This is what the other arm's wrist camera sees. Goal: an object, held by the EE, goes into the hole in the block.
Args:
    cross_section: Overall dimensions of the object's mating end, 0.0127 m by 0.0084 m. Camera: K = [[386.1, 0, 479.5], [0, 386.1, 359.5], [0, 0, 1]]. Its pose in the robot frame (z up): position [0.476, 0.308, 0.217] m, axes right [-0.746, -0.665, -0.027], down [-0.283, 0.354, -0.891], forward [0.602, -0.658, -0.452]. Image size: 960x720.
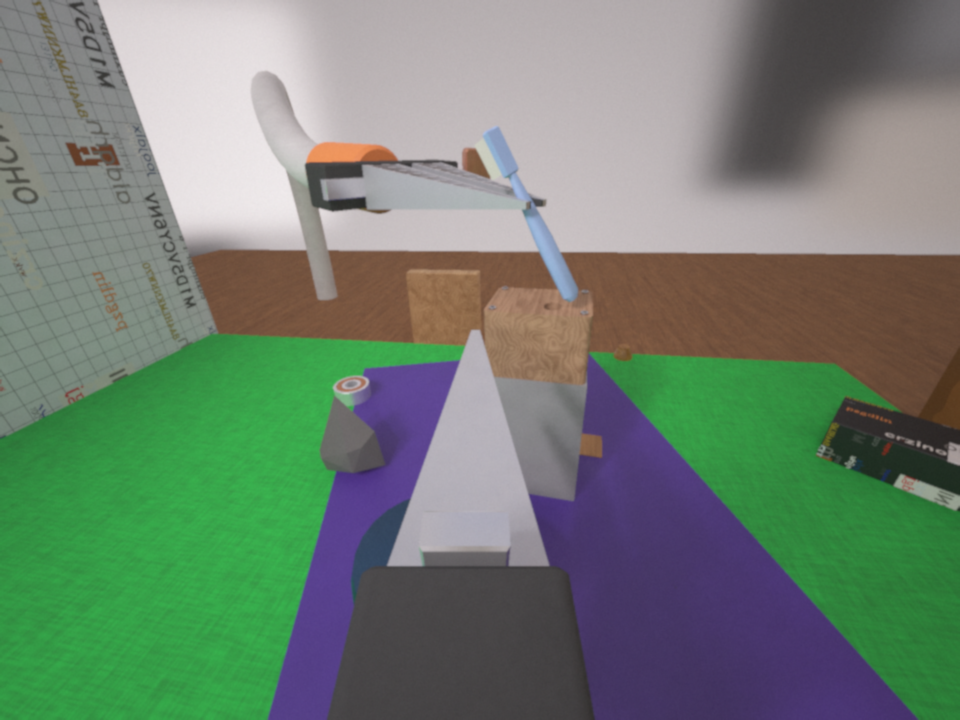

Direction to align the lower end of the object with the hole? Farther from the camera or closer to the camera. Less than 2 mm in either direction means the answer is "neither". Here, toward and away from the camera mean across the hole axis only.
farther

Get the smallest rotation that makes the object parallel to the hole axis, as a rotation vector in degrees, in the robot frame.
[17, -23, 0]

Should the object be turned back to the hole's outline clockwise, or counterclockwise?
counterclockwise

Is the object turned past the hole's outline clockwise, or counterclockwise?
clockwise

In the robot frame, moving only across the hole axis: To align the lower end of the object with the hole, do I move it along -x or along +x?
+x

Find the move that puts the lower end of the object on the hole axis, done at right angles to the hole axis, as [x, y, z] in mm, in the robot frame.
[15.8, -1.6, 0.0]

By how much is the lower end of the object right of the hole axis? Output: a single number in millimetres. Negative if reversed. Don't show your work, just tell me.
12.9
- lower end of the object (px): [572, 298]
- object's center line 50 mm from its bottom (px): [538, 228]
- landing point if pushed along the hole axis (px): [571, 311]
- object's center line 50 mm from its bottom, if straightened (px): [579, 217]
